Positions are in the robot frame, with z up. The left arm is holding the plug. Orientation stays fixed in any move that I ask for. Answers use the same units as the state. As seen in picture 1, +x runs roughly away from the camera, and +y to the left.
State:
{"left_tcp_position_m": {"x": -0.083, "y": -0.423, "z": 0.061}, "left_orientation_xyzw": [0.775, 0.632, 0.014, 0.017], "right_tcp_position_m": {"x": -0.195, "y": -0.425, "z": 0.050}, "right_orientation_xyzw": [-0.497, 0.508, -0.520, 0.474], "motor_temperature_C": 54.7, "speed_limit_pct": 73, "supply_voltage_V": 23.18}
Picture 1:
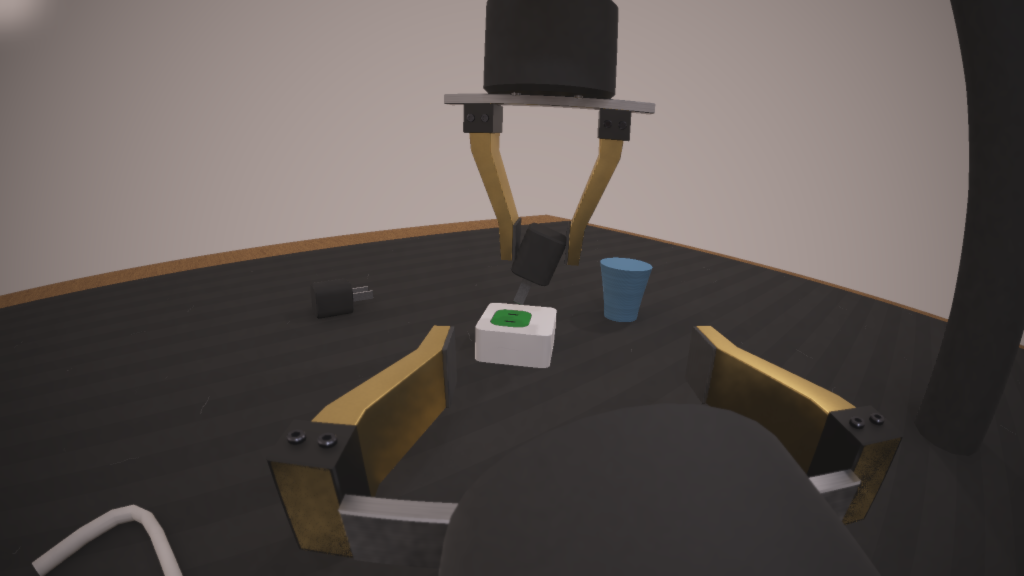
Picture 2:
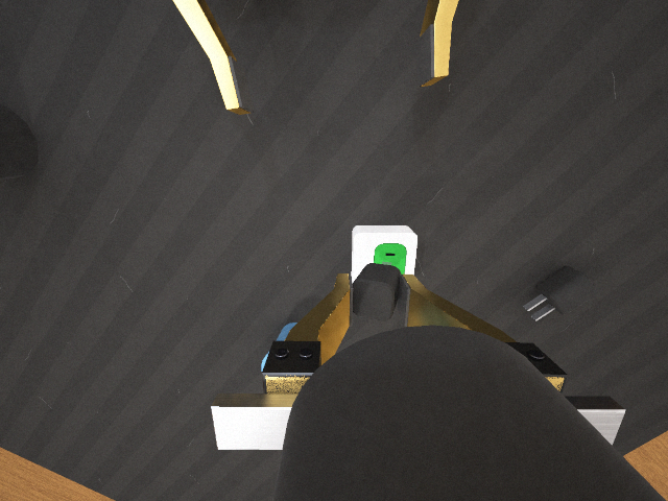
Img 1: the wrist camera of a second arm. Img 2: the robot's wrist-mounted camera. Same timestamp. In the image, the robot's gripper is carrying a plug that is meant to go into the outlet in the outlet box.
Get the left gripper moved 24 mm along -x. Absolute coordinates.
{"x": -0.107, "y": -0.423, "z": 0.061}
